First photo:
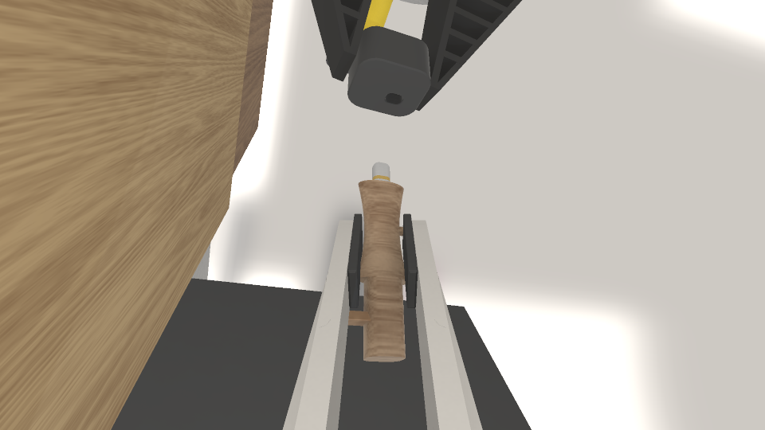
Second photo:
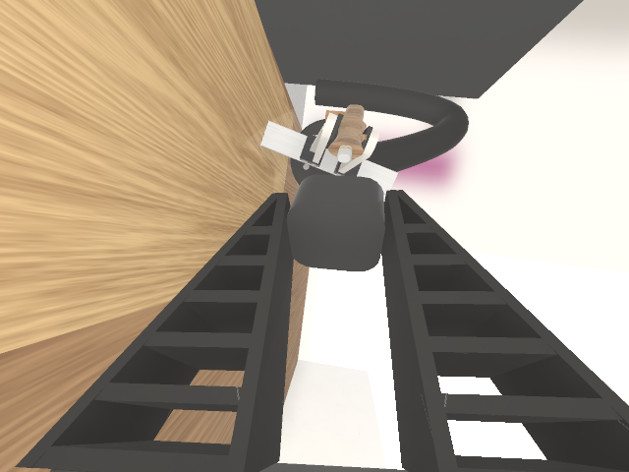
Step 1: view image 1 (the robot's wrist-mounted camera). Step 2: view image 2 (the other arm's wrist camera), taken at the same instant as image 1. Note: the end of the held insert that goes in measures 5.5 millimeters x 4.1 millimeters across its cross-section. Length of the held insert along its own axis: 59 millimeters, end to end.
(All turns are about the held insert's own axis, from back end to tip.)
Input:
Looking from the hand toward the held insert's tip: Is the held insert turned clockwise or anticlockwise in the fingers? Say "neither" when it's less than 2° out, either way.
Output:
Clockwise
